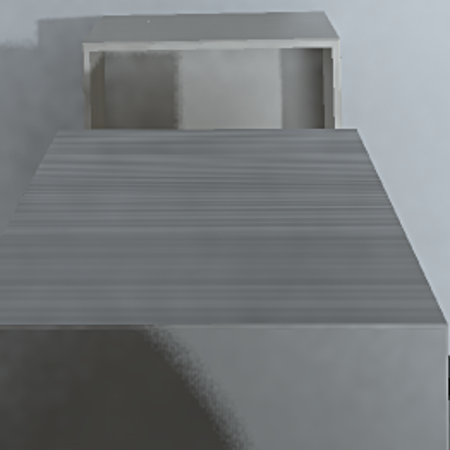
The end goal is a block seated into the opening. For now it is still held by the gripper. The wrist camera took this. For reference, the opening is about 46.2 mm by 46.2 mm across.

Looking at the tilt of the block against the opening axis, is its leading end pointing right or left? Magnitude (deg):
left, 1°

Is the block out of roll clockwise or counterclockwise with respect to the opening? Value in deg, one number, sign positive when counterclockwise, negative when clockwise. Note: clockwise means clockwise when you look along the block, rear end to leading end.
-1

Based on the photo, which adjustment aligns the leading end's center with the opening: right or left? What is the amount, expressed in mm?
left, 0.1 mm

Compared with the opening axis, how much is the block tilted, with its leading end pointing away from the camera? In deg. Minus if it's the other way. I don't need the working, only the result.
-1

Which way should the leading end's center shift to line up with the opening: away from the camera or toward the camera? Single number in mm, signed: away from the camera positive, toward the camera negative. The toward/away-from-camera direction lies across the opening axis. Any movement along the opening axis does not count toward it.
-1.1

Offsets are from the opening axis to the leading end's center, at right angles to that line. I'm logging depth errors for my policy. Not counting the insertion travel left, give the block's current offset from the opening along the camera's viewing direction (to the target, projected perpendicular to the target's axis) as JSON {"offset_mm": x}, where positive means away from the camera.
{"offset_mm": 1.1}

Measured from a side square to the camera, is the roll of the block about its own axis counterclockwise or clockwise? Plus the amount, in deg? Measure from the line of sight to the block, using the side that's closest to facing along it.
counterclockwise, 2°

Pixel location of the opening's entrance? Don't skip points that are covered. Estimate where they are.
(213, 172)

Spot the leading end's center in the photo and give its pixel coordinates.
(208, 277)

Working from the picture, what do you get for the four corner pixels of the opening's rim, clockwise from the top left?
(89, 51), (332, 46), (339, 295), (94, 297)

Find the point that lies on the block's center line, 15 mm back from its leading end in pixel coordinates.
(207, 346)

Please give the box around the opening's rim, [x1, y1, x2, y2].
[89, 46, 339, 297]

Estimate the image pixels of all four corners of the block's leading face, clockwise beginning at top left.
(59, 129), (356, 127), (359, 426), (61, 426)

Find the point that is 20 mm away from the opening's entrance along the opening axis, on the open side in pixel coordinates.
(210, 222)

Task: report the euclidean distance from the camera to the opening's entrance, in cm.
15.9 cm

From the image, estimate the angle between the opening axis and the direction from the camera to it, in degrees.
22°

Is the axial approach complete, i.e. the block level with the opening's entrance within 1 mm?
no

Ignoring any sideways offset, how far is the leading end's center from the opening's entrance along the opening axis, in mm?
34.0 mm

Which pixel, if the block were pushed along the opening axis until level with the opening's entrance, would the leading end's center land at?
(213, 178)

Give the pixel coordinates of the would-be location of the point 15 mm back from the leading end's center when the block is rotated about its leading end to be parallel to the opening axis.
(205, 343)
